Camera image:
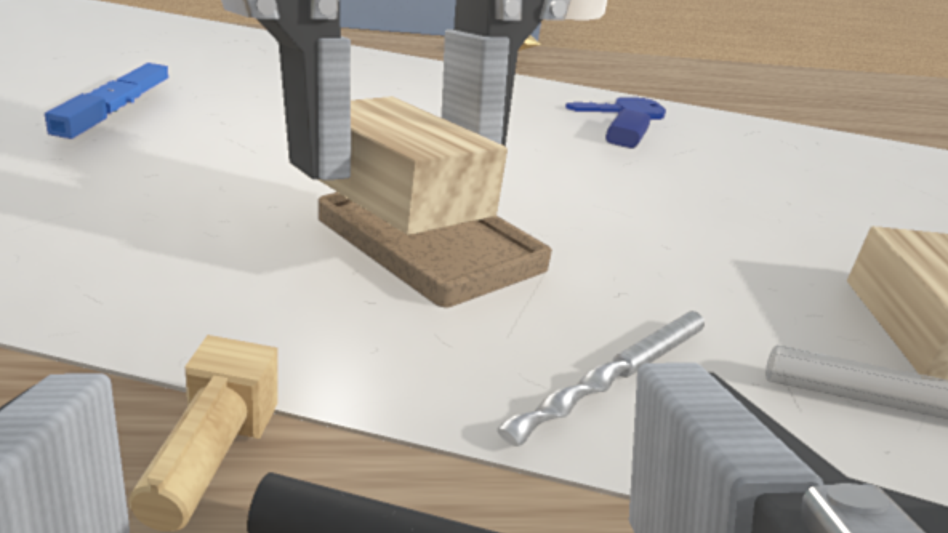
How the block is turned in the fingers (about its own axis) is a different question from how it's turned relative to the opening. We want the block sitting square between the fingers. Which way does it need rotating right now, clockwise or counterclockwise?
It needs rotating clockwise, by 13°.

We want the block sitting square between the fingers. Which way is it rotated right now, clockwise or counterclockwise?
Right now it's rotated counterclockwise, by 13°.

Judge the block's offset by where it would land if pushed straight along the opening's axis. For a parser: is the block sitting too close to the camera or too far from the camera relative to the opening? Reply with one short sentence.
It is too close to the camera.

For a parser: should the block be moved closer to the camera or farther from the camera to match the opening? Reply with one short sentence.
It should be moved farther from the camera.

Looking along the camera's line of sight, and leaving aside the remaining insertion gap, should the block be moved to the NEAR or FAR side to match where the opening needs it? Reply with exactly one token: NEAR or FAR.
FAR

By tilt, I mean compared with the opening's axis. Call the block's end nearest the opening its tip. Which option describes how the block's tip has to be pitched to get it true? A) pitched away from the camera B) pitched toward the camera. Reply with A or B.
A

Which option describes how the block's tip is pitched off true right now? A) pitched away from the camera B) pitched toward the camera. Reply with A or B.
B

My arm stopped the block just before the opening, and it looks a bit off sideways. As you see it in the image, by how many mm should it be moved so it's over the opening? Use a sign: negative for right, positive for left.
-12 mm

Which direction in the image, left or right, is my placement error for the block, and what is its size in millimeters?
Left, 12 mm

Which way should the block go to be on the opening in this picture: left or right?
right
